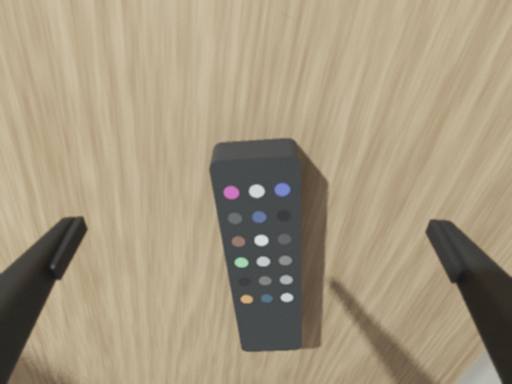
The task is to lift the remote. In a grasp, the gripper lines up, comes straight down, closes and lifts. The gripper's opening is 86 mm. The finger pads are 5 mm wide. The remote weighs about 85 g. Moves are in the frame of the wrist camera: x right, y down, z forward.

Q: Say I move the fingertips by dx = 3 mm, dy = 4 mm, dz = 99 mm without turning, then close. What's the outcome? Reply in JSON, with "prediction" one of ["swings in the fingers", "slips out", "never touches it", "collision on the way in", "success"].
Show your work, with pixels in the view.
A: Open fingertips: [179, 215] and [346, 216]
Their height above the table: 10 mm
Way in: clear.
The fingers overlap it by 7 mm from their tips.
Width at the pads: 41 mm
Once gripped, the pads press on it head-on.
Weight: about 85 g
Center of mass: [264, 264], 39 mm horizontally from the middle of where it's gripped
The pads can hold that.
Answer: {"prediction": "success"}
